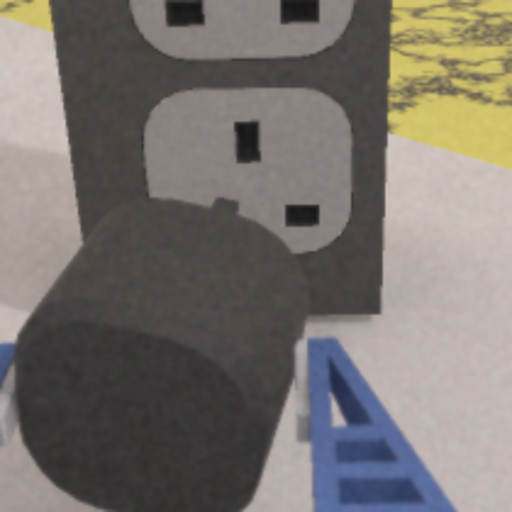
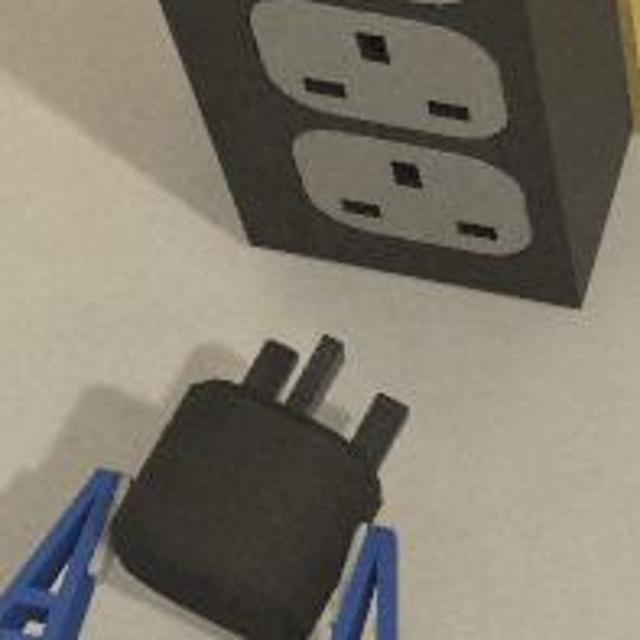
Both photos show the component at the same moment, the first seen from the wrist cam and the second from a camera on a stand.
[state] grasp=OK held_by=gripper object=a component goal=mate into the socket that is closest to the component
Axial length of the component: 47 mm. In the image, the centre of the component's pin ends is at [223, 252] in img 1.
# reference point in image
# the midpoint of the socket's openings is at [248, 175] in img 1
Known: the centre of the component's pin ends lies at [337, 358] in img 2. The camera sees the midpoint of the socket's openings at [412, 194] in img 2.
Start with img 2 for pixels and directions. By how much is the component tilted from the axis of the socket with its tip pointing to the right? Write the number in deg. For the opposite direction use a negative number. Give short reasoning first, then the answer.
Tip at [337, 358]
30 mm back along its center line: [251, 509]
If it were straight, that would be at [285, 516]
The difference has a component of 34.5 px to the left
At about 5.94 px/mm, that's 34.5 / 5.94 = 5.8 mm
Its rear end leans asin(5.8 / 30) = 11° that way, so its tip points to the right
=> 11
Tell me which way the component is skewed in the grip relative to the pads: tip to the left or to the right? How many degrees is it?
Right, 13°
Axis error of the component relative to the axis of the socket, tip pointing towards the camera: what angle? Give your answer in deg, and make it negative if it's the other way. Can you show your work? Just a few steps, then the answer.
If it were straight, the component would be seen about 68° from end-on
It's seen about 76° from end-on
Its rear end leans 76 - 68 = 8° further from the camera, so its tip points nearer to the camera
=> 8
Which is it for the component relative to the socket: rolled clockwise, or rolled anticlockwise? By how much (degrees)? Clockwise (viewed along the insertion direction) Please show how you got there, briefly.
Across its tip, its midline runs from [265, 323] to [409, 394]
Matched to the socket, that would run from [267, 327] to [408, 390]
So it's rolled about 9° clockwise
=> Clockwise, 9°
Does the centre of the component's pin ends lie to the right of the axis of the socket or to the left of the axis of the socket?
Left
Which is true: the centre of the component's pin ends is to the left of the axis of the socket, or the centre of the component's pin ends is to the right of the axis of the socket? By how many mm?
Left, 3.5 mm
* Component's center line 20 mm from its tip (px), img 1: [189, 318]
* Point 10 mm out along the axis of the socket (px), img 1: [247, 196]
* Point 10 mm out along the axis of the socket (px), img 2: [396, 243]
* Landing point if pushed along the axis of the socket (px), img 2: [392, 190]
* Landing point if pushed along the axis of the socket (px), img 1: [231, 175]
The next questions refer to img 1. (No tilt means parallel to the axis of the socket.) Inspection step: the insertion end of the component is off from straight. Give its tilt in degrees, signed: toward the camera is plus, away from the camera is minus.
6°
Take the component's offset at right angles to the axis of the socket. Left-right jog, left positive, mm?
-3.6 mm
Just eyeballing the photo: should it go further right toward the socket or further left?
It should go further right.
